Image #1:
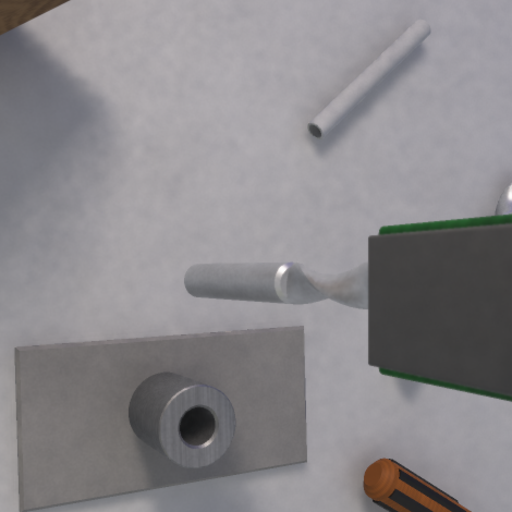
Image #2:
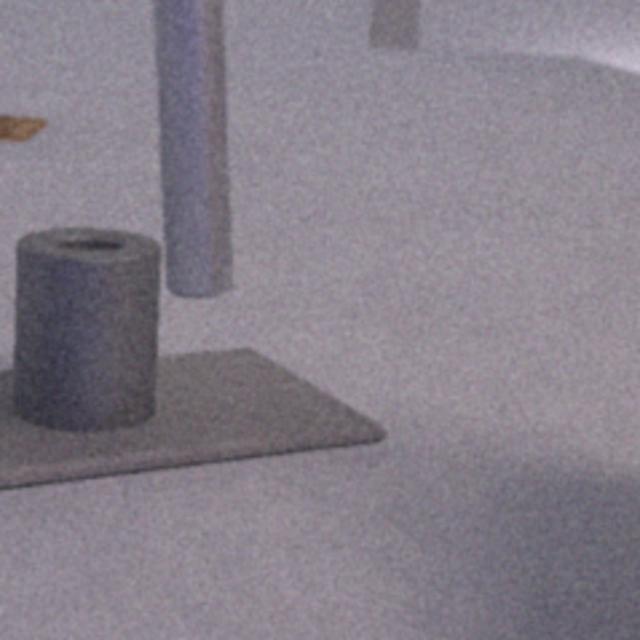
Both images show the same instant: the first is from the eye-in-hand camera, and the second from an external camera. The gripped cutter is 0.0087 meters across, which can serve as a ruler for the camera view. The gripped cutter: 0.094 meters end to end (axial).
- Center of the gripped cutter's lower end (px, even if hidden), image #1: [197, 280]
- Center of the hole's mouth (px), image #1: [198, 426]
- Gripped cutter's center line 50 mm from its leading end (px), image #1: [317, 283]
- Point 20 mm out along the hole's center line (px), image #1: [231, 443]
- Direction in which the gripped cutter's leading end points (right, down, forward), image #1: [-0.53, 0.00, 0.85]
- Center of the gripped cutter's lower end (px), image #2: [200, 291]
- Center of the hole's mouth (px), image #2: [89, 242]
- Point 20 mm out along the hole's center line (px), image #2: [94, 110]
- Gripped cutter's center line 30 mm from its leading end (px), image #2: [190, 58]
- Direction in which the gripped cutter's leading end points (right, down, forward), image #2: [0.04, 0.98, 0.21]
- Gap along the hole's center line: 2 mm
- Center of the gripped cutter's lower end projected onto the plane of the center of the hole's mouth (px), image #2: [199, 305]
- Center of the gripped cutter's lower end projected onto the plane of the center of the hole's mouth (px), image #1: [194, 280]
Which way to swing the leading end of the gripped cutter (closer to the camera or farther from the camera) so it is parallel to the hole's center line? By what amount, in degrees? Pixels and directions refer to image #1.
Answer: Farther, 5 degrees
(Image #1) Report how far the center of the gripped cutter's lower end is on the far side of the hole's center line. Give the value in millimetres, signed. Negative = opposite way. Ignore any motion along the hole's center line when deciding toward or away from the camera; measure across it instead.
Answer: -12
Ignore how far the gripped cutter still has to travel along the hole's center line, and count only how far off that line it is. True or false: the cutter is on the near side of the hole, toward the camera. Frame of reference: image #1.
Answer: True
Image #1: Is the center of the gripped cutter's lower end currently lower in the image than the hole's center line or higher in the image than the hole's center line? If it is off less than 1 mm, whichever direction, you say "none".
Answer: Higher
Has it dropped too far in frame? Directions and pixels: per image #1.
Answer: No
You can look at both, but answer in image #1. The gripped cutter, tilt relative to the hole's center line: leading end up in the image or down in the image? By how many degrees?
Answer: Down, 1 degree
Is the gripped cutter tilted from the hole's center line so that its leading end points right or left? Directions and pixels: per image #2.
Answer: Right
